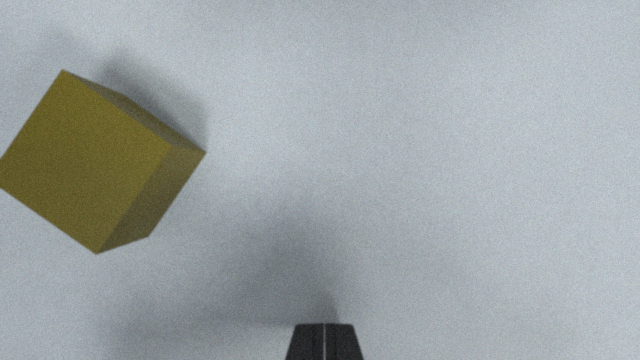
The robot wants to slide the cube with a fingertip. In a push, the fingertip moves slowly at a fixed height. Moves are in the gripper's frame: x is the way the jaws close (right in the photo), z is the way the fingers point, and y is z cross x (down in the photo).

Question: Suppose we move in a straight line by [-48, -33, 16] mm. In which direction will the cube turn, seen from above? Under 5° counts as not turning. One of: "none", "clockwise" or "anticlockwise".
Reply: clockwise

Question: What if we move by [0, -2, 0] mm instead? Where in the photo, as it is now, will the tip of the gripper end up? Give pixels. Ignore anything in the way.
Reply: [324, 323]

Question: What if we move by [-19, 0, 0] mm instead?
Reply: [242, 331]
